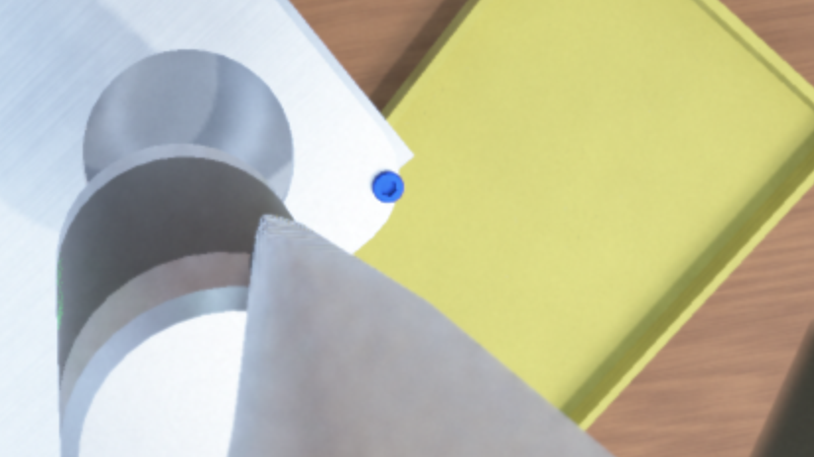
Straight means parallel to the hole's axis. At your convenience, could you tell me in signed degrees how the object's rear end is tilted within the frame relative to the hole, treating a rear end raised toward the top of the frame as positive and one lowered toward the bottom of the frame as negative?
-3°
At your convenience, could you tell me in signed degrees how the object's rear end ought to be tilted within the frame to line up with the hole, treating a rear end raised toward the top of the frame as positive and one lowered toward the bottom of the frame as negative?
+3°
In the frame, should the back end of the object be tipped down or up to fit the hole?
up
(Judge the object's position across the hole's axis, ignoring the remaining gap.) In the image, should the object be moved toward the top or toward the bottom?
Top
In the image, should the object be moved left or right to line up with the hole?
Right
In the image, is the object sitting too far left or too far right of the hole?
Left
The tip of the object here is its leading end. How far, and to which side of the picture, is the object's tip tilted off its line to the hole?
5° to the left
